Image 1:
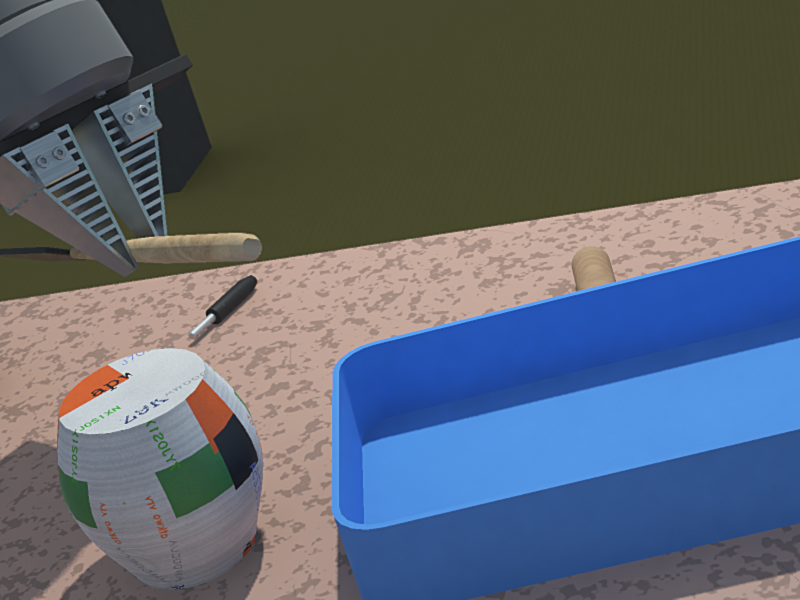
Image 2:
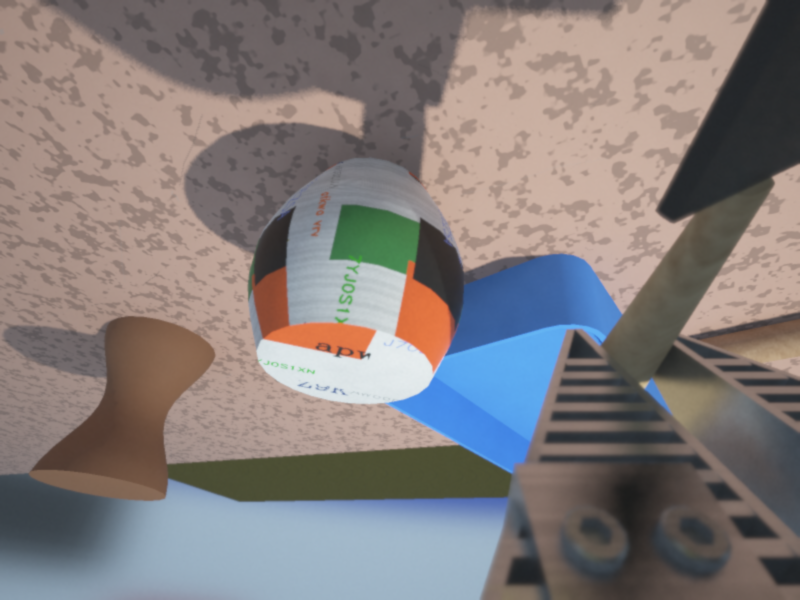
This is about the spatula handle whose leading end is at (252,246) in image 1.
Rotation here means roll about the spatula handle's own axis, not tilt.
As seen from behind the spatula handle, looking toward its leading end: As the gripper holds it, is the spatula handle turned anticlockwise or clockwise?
Anticlockwise
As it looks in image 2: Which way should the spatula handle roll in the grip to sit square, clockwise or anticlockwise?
Clockwise
